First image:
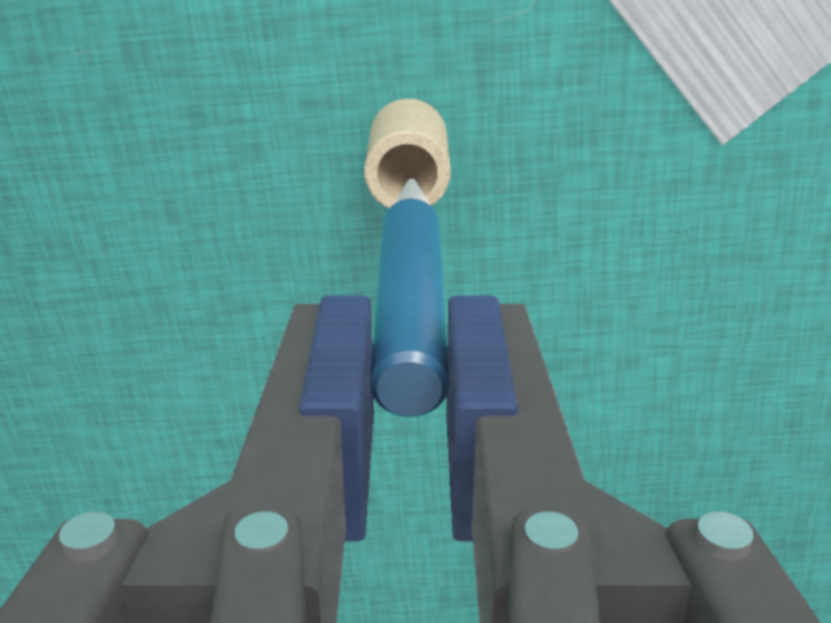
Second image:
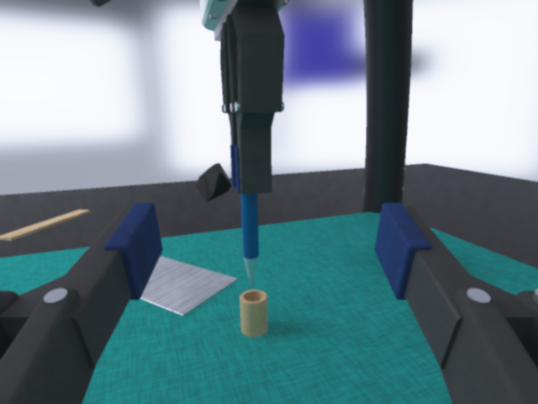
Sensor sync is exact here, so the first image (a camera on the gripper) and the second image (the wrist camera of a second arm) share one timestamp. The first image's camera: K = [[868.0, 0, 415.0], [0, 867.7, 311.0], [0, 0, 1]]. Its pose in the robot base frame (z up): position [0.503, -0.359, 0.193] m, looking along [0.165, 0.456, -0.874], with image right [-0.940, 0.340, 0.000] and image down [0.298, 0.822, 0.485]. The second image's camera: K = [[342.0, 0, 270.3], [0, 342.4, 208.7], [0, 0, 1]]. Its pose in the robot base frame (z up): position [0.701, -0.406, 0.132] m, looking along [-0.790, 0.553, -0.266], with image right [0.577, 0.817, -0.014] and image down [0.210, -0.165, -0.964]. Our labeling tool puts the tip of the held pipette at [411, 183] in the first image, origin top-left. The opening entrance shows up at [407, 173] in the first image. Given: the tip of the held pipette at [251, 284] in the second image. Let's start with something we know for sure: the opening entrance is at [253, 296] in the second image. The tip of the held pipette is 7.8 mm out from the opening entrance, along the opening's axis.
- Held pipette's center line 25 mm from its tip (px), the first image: [411, 232]
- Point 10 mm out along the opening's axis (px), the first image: [407, 190]
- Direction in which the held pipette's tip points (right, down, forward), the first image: [0.00, -0.49, 0.87]
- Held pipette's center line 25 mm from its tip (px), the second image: [250, 249]
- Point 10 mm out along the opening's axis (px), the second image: [253, 282]
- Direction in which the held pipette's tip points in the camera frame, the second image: [0.01, 0.96, 0.27]
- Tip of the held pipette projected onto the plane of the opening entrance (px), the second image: [252, 295]
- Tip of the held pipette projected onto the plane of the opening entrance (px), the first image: [411, 170]
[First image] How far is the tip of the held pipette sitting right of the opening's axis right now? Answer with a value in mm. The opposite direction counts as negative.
+0.9
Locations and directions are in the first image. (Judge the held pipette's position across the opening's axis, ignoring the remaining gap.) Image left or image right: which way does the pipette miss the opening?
Image right
